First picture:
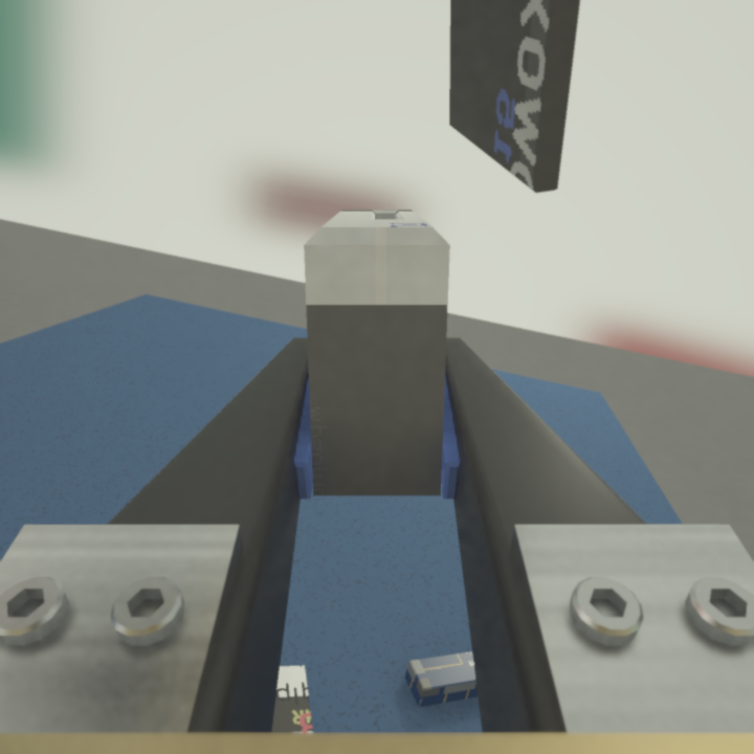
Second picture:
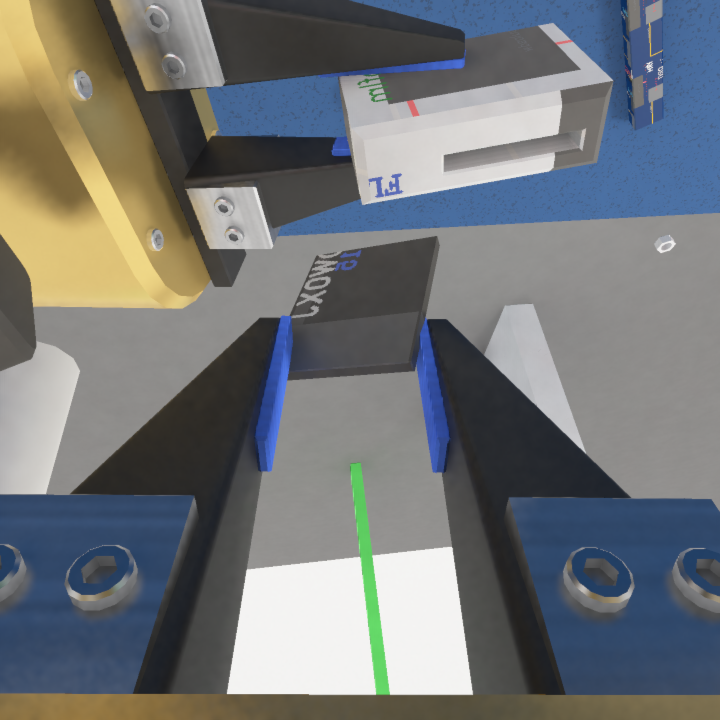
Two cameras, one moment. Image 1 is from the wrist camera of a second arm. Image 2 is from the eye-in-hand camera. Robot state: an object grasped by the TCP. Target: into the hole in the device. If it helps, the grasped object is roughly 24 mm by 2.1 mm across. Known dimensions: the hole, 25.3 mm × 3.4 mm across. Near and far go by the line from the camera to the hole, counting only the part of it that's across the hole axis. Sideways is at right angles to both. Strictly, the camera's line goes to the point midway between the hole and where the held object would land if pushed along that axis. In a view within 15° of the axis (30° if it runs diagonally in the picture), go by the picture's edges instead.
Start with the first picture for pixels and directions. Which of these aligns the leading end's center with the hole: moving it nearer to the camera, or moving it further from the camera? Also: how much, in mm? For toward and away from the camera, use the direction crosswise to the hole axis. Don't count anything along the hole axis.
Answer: 26.4 mm further

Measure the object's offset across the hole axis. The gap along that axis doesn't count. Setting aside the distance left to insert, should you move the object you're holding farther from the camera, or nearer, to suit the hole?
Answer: Farther

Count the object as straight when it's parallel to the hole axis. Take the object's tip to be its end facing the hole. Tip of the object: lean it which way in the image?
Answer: Left

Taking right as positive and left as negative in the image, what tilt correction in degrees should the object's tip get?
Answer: -2°

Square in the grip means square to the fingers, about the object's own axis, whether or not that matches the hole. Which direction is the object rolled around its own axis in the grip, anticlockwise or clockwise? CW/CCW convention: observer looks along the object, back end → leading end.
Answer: anticlockwise

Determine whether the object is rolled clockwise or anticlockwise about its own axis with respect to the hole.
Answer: anticlockwise

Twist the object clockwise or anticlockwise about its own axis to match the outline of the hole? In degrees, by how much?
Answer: 11° clockwise

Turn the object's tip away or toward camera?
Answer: toward
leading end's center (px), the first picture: (495, 153)
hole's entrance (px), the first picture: (386, 214)
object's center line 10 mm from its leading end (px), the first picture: (501, 42)
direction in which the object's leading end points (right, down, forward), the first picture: [0.06, 0.80, 0.60]
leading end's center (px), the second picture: (376, 250)
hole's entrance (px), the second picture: (512, 152)
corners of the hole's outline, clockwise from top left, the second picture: (443, 156), (583, 131), (580, 149), (444, 173)
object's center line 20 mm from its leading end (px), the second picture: (353, 320)
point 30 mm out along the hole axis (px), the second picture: (574, 252)
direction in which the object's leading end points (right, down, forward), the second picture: [0.21, -0.71, 0.68]
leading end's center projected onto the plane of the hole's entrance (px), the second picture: (370, 227)
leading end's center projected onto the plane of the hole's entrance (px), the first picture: (490, 227)
